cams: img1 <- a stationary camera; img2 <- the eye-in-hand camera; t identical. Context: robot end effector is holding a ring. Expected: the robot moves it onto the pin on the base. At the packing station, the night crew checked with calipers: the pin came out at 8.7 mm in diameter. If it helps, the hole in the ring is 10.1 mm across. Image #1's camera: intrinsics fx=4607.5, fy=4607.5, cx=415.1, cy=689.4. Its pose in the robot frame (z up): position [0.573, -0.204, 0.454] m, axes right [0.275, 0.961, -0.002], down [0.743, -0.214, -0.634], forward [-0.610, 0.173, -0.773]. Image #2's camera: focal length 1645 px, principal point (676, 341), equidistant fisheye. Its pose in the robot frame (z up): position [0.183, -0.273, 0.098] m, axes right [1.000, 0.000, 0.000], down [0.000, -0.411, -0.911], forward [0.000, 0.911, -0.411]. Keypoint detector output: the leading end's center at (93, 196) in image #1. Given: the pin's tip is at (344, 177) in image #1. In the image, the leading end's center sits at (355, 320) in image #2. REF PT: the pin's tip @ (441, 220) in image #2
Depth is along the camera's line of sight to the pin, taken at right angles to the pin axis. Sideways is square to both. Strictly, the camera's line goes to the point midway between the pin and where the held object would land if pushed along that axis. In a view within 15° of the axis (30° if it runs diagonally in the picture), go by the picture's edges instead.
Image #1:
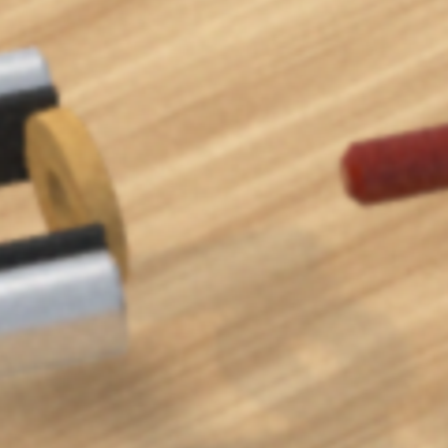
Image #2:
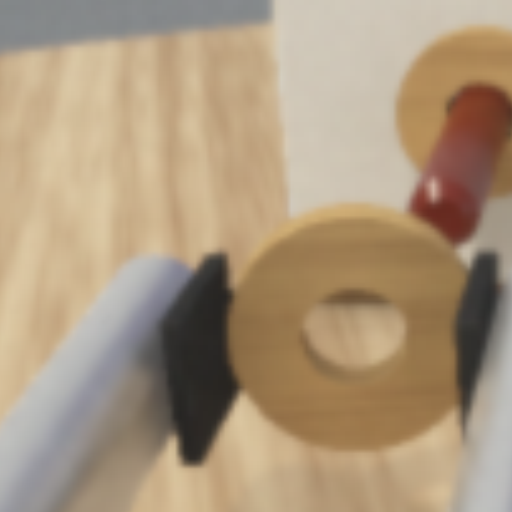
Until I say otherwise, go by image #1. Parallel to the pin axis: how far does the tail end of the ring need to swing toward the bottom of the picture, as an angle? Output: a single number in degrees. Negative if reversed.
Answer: -7
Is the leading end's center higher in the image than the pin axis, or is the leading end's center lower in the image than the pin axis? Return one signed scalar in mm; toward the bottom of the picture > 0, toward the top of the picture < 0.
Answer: -4.0
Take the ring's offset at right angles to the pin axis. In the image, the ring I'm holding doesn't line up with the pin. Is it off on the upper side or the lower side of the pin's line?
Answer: upper
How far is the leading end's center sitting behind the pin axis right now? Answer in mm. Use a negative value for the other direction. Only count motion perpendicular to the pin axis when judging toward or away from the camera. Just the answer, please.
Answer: 1.8
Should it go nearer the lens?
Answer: Yes
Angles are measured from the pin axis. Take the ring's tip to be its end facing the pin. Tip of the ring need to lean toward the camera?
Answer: Yes
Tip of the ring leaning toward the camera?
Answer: No
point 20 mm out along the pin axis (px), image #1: (195, 208)
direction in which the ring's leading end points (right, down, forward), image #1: [0.90, -0.33, 0.27]
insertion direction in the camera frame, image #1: [0.96, -0.21, 0.17]
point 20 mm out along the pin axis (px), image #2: (416, 285)
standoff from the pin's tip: 32.5 mm
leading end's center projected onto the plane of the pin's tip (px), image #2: (405, 207)
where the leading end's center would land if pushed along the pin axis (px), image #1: (335, 148)
